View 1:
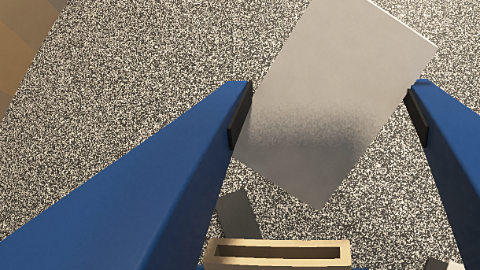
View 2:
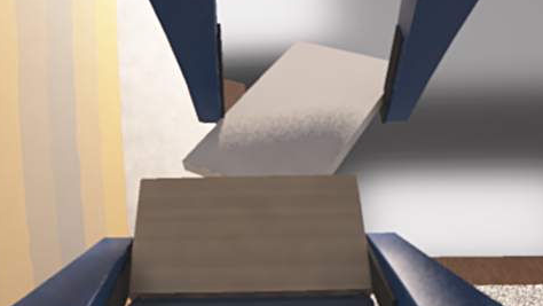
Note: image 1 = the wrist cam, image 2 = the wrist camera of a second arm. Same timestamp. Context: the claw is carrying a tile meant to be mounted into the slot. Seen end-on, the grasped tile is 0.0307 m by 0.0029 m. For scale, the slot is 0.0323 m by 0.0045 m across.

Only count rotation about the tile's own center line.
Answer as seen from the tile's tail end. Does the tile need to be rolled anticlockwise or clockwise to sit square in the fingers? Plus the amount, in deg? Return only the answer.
Anticlockwise, 9°
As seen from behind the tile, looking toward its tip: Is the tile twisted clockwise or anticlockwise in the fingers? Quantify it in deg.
Clockwise, 9°
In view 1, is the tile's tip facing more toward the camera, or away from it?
Away
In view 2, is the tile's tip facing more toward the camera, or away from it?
Toward
